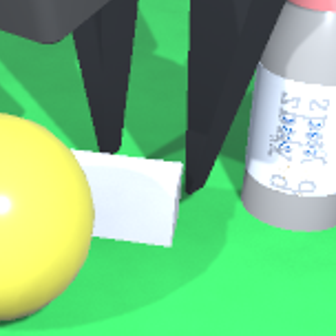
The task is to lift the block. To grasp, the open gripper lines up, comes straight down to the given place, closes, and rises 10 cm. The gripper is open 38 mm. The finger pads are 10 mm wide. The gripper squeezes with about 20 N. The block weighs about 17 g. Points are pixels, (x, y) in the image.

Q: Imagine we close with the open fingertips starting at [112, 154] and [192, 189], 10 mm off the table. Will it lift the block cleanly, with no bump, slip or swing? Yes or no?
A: No
